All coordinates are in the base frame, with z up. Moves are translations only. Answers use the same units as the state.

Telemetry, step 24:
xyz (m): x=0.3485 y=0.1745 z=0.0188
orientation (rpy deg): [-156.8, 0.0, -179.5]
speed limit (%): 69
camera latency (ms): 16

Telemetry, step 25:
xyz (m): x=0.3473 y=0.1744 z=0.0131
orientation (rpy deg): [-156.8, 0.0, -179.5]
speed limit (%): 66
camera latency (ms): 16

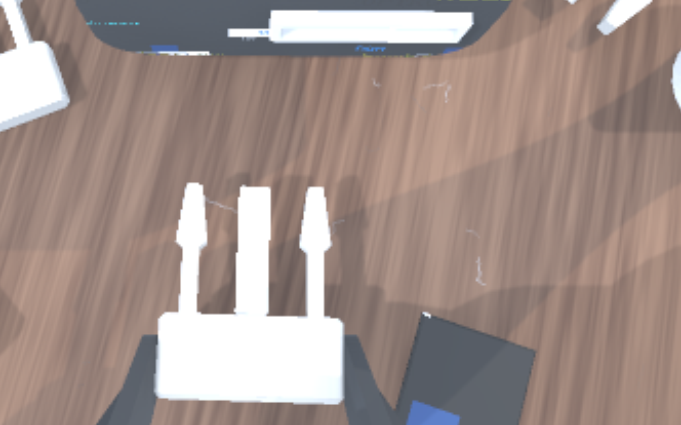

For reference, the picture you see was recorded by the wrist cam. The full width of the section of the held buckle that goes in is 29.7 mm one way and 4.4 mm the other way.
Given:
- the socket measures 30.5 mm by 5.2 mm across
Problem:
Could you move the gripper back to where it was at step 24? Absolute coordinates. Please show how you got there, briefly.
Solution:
Now at x=0.3473 y=0.1744 z=0.0131
Move by x=0.0012 y=0.0001 z=0.0057
x: 0.3473 + 0.0012 = 0.3485
y: 0.1744 + 0.0001 = 0.1745
z: 0.0131 + 0.0057 = 0.0188
Answer: x=0.3485 y=0.1745 z=0.0188
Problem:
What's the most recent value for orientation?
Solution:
[-156.8, 0.0, -179.5]
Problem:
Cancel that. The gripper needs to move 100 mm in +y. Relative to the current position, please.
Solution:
x=0.0000 y=0.1000 z=0.0000
